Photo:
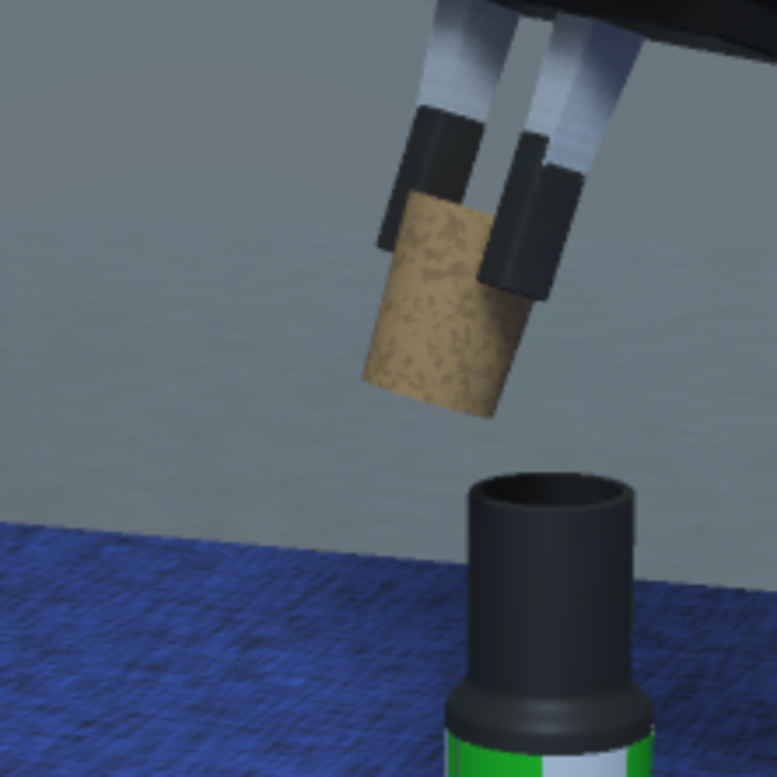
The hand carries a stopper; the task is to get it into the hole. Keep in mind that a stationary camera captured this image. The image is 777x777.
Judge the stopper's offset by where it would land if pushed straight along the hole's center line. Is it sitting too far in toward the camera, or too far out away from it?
Too far in toward the camera

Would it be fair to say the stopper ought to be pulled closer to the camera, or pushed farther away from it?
pushed

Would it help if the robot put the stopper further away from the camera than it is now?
Yes

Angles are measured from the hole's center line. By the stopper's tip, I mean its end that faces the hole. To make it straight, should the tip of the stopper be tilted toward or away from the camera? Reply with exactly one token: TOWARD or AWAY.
AWAY

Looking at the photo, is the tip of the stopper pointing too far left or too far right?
It's pointing too far left.

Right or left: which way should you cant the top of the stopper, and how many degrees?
Left, 17 degrees

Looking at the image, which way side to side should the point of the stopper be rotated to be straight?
Right

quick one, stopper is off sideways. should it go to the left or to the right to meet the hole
to the right
